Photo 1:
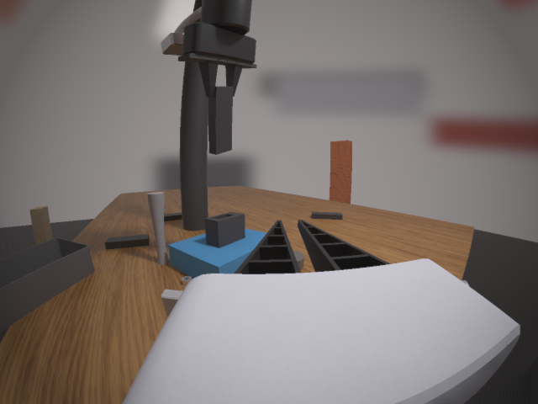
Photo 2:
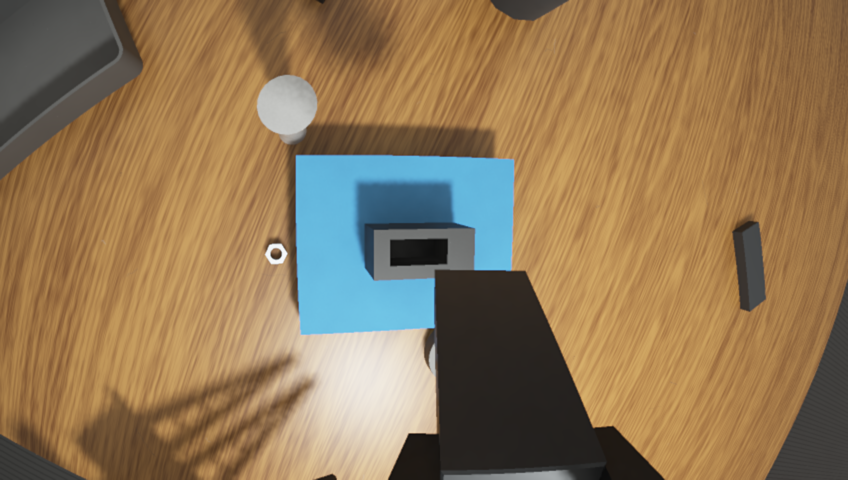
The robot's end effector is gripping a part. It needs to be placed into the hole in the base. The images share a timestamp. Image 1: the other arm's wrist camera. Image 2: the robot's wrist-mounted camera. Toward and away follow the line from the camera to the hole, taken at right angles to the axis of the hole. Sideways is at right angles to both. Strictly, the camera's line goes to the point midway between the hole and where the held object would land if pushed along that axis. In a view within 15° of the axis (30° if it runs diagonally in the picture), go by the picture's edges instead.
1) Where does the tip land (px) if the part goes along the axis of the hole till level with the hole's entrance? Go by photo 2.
(416, 250)
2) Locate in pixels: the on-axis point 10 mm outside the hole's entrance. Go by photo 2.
(423, 254)
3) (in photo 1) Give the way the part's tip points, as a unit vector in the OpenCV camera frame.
[-0.06, 0.88, 0.48]
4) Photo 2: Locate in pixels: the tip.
(479, 287)
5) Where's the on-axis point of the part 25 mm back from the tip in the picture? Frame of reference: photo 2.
(486, 322)
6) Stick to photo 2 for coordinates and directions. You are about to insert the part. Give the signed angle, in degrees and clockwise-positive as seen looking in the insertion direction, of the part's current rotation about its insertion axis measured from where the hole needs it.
-2°
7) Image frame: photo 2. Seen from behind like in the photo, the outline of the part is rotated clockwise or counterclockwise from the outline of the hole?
counterclockwise
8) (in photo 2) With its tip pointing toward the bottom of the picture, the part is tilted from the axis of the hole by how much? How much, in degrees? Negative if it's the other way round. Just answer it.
-19
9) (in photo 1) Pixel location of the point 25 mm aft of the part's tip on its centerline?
(220, 134)
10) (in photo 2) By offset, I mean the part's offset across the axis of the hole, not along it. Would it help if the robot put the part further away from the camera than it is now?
Yes
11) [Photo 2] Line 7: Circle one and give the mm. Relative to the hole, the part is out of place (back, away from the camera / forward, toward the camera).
Forward, toward the camera, 1.8 mm
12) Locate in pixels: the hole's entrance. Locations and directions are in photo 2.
(419, 252)
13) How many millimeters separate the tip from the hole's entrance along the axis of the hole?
95.4 mm
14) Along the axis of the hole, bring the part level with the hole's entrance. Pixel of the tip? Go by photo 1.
(221, 216)
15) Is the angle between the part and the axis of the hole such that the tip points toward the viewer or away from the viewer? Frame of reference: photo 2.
away
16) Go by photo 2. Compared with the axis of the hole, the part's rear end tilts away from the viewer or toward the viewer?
toward
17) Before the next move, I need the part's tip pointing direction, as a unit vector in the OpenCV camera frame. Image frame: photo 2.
[0.01, -0.35, 0.94]
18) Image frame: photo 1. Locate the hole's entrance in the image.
(223, 216)
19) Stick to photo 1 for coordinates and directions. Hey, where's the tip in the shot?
(220, 151)
